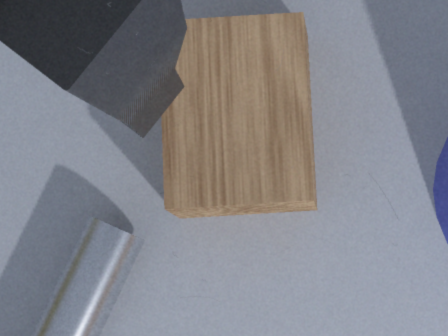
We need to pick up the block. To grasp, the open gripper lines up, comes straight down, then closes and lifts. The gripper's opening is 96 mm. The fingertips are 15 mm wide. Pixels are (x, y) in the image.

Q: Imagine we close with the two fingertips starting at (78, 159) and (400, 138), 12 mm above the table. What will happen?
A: It's held firmly, and lifts cleanly.
